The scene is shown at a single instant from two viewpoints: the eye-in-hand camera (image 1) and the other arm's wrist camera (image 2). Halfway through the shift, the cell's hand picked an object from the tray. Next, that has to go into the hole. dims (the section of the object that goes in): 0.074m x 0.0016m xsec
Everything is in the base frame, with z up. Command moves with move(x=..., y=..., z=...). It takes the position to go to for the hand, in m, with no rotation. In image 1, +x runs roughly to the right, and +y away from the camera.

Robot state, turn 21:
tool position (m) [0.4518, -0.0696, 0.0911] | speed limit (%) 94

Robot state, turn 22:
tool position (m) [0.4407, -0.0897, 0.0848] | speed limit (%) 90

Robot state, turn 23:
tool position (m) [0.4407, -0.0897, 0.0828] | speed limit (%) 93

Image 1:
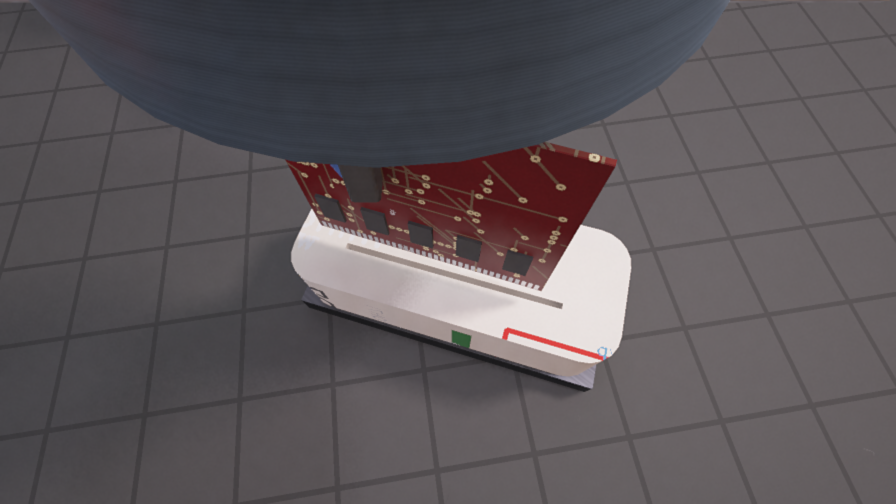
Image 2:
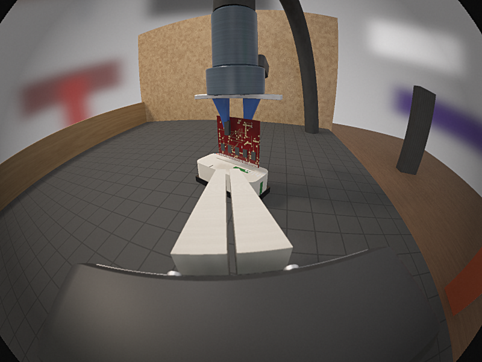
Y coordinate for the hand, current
-0.0897
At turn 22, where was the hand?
[0.4407, -0.0897, 0.0848]
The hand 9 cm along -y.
move(x=0.4407, y=-0.1797, z=0.0828)
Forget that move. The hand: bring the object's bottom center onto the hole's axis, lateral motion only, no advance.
move(x=0.4477, y=-0.0938, z=0.0828)
